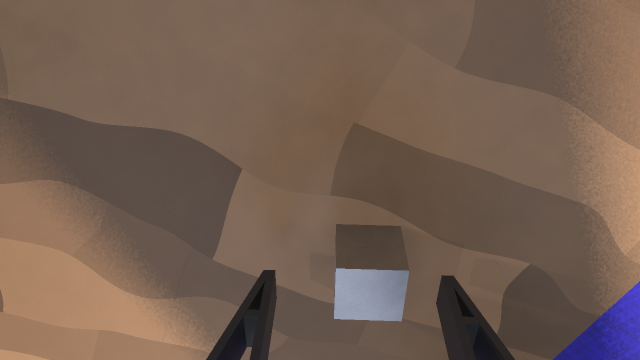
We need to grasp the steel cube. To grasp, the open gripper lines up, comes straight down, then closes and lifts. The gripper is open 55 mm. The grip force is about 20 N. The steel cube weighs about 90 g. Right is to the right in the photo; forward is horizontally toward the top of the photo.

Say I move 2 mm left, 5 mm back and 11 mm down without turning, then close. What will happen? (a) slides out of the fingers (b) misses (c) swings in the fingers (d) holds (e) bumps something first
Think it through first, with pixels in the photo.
Open fingertips: [274, 274] and [425, 278]
Their height above the table: 5 mm
Way in: clear.
The fingers overlap it by 18 mm from their tips.
Width at the pads: 22 mm
Once gripped, the pads press on it head-on.
Weight: about 90 g
Center of mass: [368, 271], 9 mm horizontally from the middle of where it's gripped
The pads can hold that.
Answer: d

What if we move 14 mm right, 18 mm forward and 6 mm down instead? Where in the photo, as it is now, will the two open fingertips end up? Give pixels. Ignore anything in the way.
[318, 231] and [486, 236]
